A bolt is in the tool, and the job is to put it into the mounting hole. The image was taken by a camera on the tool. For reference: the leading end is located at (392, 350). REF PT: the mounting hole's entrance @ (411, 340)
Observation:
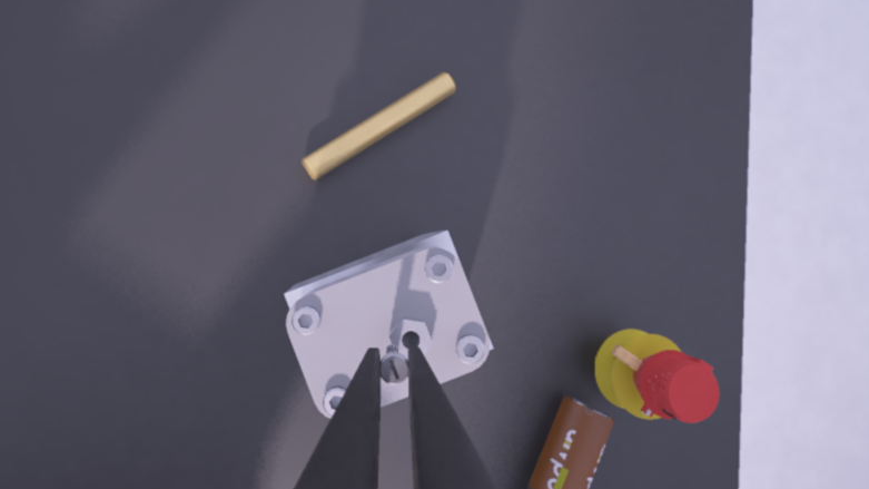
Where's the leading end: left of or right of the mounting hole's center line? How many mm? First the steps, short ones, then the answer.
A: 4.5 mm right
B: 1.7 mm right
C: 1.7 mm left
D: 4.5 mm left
Leading end at (392, 350), mounting hole at (411, 340)
Gap along the axis ≈ 0.3 mm
Pushed straight in, it lands at (392, 350)
Its miss has a component of 18.9 px left
Scale that way ≈ 4.22 px/mm
Offset = 18.9 / 4.22 = 4.5 mm
Answer: D
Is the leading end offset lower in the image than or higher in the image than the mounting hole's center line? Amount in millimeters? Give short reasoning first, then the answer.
Leading end at (392, 350), mounting hole at (411, 340)
Gap along the axis ≈ 0.3 mm
Pushed straight in, it lands at (392, 350)
Its miss has a component of 9.9 px down in the image
Scale that way ≈ 4.24 px/mm
Offset = 9.9 / 4.24 = 2.3 mm
Answer: lower, 2.3 mm
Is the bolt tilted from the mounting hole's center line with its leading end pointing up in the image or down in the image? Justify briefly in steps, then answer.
Leading end at (392, 350)
20 mm back along its center line: (393, 366)
If it were straight, that would be at (391, 376)
The difference has a component of 9.5 px up in the image
At about 5.17 px/mm, that's 9.5 / 5.17 = 1.8 mm
Its back end leans asin(1.8 / 20) = 5° that way, so its leading end points down in the image
Answer: down
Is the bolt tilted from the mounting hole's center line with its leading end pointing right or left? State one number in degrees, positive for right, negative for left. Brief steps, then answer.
Leading end at (392, 350)
20 mm back along its center line: (393, 366)
If it were straight, that would be at (391, 376)
The difference has a component of 2.3 px right
At about 5.13 px/mm, that's 2.3 / 5.13 = 0.4 mm
Its back end leans asin(0.4 / 20) = 1° that way, so its leading end points left
Answer: -1
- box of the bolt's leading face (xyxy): [385, 343, 398, 356]
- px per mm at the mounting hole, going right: 4.2
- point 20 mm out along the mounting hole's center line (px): (414, 363)
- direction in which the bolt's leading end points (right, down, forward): [-0.04, 0.11, 0.99]
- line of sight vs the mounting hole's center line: 13°
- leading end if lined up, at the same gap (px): (411, 340)
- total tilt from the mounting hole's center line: 5°
